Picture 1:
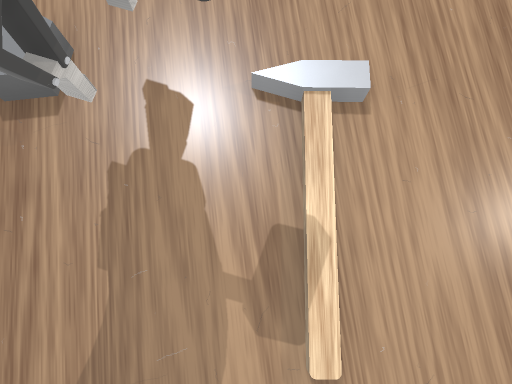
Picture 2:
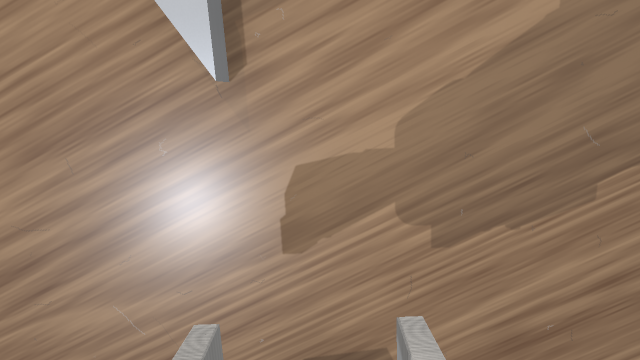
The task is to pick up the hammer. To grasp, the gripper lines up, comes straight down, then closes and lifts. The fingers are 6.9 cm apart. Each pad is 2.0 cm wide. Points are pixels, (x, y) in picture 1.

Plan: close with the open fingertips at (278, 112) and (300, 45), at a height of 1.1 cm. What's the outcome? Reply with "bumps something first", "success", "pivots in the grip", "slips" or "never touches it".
success
